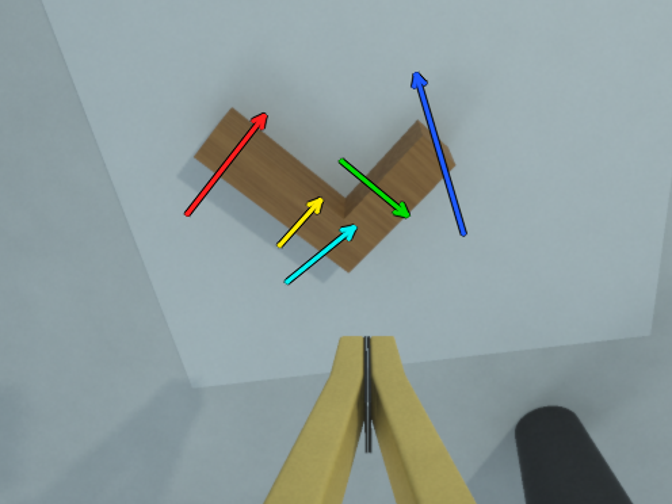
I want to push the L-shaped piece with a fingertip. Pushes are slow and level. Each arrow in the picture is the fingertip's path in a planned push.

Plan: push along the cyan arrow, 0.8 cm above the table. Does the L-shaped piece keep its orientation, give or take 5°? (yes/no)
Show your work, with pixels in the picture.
The push goes from (287, 281) to (353, 227).
In the picture, it goes mostly right.
The center of mass is at (330, 188). Projected to the push's height, it's at (331, 184).
The push's line passes below the center of mass.
Pushing right, below the center of mass, turns it counterclockwise.
Answer: no
